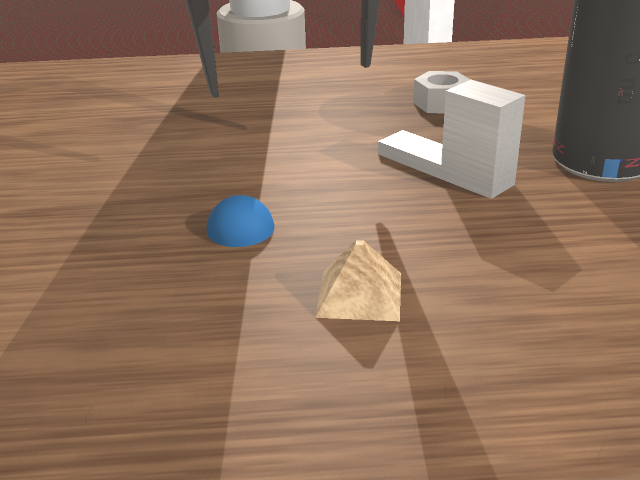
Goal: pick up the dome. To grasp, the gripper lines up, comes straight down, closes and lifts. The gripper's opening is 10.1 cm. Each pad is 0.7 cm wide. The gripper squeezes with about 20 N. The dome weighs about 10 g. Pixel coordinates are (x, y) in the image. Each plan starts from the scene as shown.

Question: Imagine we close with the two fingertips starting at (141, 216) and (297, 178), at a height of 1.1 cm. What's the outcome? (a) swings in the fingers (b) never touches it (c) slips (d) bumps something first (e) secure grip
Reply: b

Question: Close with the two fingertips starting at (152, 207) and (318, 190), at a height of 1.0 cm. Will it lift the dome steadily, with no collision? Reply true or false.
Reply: false
